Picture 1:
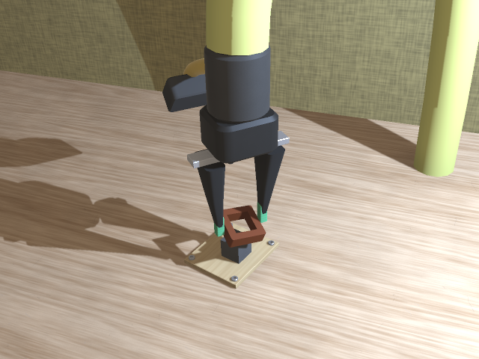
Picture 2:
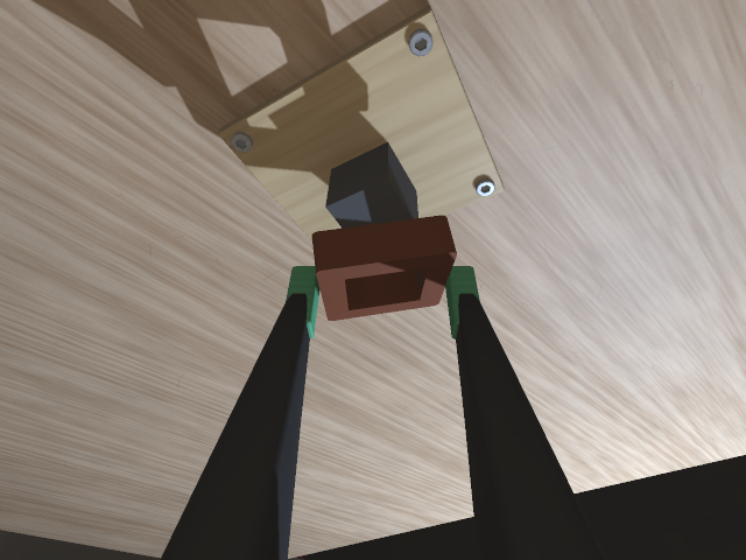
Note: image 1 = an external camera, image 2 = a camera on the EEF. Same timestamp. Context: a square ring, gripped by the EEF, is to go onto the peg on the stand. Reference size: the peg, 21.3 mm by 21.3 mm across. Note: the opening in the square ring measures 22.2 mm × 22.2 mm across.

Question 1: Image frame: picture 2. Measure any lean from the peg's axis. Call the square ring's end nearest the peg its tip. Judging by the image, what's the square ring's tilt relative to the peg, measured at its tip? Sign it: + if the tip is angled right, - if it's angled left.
-11°
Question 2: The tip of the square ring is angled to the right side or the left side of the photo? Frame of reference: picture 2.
It is angled to the left side.
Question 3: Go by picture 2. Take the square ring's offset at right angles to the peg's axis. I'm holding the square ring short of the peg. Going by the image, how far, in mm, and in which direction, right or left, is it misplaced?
2.0 mm, right
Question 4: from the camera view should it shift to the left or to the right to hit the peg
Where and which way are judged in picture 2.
to the left
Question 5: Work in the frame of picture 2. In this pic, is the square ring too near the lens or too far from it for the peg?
Too far
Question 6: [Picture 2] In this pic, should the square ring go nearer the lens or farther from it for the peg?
Nearer
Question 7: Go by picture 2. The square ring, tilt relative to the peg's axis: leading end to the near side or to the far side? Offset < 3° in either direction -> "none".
near side
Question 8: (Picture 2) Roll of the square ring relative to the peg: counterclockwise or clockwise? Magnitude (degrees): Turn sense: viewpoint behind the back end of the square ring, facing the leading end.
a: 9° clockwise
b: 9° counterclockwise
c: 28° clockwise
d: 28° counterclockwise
c
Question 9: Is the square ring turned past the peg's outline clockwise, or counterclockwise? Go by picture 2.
clockwise
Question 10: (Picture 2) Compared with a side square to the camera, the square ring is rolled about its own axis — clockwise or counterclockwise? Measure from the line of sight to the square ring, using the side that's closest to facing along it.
clockwise
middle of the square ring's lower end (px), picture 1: [238, 229]
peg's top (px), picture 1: [235, 237]
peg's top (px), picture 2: [373, 218]
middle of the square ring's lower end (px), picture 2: [379, 255]
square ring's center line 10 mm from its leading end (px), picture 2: [384, 286]
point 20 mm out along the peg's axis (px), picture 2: [371, 264]
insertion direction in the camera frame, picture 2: [0.01, -0.73, 0.69]
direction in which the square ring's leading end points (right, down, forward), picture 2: [-0.16, -0.89, 0.43]
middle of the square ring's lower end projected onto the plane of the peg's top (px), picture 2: [379, 228]
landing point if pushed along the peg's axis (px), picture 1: [239, 239]
